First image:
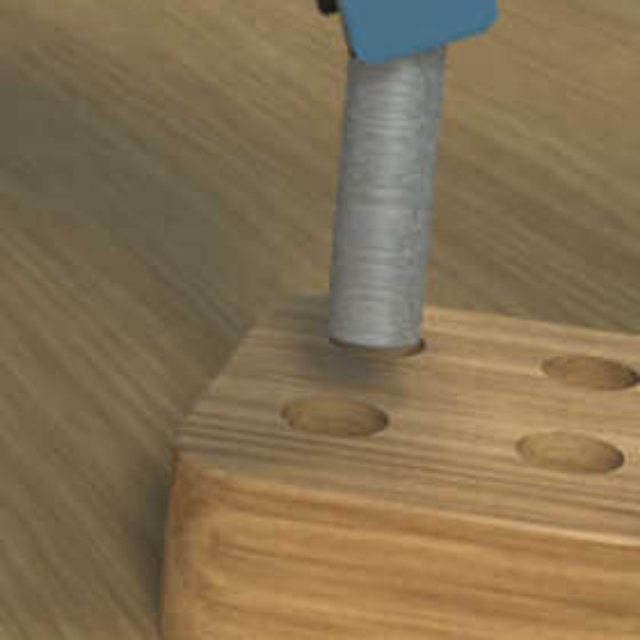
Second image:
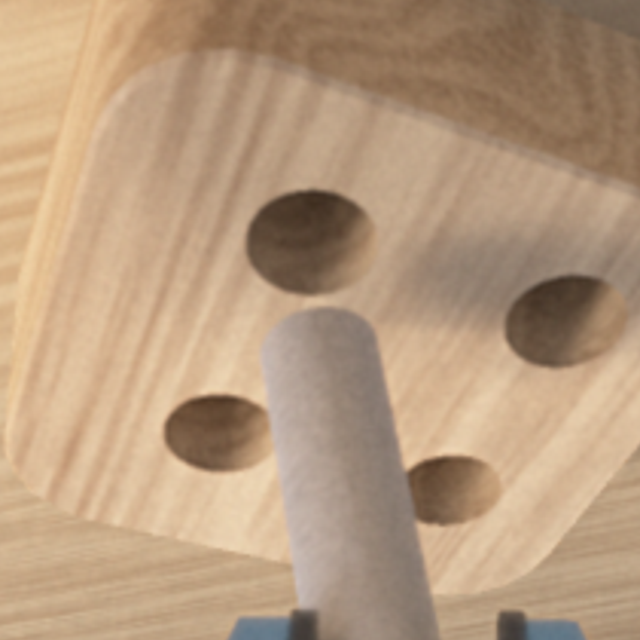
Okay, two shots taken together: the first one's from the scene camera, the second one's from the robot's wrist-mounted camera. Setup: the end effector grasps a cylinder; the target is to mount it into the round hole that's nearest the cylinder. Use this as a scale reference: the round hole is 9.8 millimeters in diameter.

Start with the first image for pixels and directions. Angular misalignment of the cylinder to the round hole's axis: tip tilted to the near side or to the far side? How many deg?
6 degrees to the near side

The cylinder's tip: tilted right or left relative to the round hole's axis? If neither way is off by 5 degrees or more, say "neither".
neither

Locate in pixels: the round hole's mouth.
(335, 416)

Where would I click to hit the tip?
(372, 345)

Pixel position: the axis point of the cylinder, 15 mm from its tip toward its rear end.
(386, 182)

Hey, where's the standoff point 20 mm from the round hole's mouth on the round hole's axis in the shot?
(355, 205)

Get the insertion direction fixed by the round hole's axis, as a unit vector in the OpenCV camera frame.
[-0.10, 0.97, 0.23]

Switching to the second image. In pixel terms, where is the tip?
(317, 341)

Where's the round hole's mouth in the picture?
(311, 244)

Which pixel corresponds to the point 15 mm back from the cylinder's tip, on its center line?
(347, 502)

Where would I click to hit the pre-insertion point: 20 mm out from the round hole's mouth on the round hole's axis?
(321, 454)

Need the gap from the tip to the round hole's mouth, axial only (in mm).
6.8

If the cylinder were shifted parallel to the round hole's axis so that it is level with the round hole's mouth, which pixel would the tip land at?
(314, 275)

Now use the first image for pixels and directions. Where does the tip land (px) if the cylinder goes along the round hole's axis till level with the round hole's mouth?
(365, 416)
